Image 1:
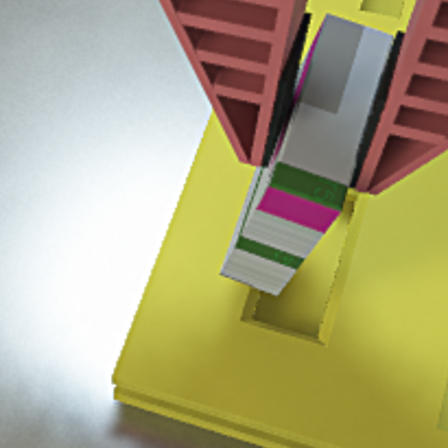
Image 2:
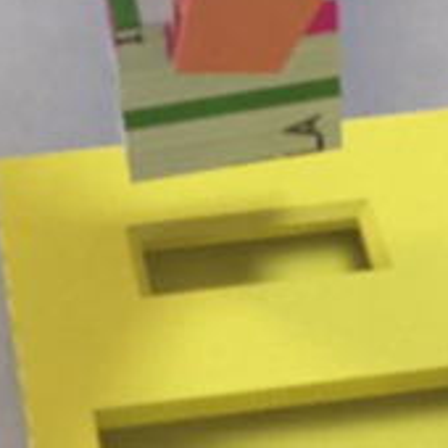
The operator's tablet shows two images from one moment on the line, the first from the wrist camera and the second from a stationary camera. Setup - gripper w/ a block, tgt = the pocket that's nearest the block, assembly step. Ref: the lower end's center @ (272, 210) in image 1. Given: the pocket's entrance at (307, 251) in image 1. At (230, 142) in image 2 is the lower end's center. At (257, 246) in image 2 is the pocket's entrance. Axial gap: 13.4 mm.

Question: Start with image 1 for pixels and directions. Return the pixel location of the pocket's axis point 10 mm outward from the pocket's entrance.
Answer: (317, 222)
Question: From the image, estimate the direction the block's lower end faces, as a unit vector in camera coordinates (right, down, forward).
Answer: [-0.05, 0.30, 0.95]
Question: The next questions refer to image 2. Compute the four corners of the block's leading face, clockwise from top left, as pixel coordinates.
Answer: (123, 134), (325, 101), (338, 149), (133, 183)
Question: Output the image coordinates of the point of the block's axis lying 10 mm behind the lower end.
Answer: (227, 95)
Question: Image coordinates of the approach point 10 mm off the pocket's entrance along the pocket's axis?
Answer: (256, 192)
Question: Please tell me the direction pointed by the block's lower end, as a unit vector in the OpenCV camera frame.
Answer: [0.07, 0.76, 0.65]
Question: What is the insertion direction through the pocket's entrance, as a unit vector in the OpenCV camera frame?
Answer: [0.03, 0.86, 0.51]
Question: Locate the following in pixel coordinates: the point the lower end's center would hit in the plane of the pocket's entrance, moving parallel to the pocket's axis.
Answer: (231, 213)
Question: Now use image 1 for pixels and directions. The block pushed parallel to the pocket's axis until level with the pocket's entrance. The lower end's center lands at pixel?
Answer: (263, 250)
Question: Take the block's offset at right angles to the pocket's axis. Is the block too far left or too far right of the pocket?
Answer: left
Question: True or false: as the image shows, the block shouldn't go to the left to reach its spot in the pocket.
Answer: True
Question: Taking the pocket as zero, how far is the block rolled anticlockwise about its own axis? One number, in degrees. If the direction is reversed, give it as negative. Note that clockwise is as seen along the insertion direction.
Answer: 0
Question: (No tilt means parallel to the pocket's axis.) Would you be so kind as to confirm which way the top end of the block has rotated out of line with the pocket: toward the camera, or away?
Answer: Toward
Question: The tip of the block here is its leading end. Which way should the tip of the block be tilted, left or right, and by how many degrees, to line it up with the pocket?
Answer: Right, 9 degrees
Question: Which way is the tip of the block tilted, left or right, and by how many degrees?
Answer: Left, 9 degrees
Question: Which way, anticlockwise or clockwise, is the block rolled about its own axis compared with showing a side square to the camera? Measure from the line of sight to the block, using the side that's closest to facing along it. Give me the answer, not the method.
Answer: Anticlockwise
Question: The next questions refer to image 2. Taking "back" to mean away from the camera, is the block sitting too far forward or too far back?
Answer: too far back
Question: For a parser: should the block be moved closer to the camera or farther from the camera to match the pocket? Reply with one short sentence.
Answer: It should be moved closer to the camera.
